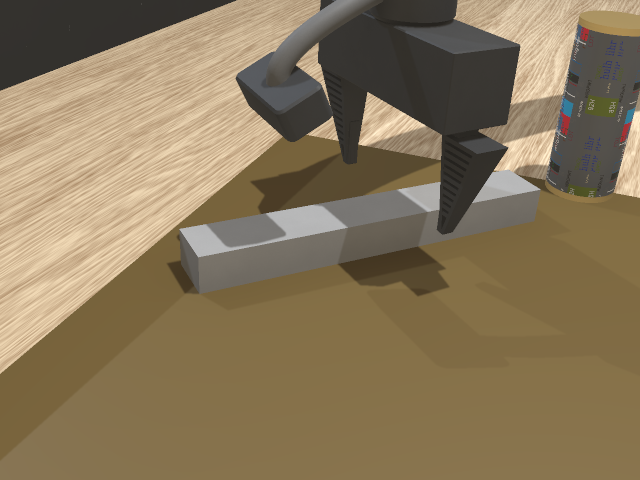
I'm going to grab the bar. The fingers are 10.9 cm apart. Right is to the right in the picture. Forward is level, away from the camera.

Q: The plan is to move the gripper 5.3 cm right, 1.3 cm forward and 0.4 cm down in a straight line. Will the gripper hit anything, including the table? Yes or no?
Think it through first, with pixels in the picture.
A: Path of the gripper's tip: (393, 194) to (466, 195)
Height above the table: 2.9 cm to 2.4 cm
Nothing is in the way.
Answer: No
